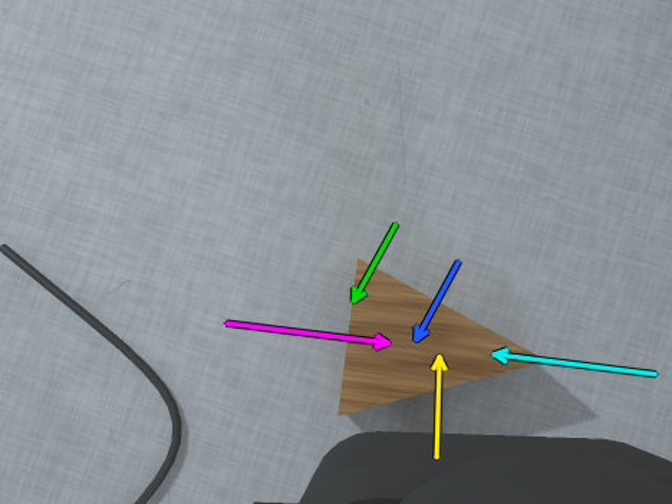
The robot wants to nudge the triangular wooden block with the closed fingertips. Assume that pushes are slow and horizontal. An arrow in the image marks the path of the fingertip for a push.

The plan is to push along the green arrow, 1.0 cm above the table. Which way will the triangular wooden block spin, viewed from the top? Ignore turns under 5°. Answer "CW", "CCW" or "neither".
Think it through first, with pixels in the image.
The push goes from [395, 224] to [353, 301].
In the image, it goes mostly down.
The center of mass is at [412, 344].
The push's line passes left of the center of mass.
Pushing down, left of the center of mass, turns it counterclockwise.
Answer: CCW
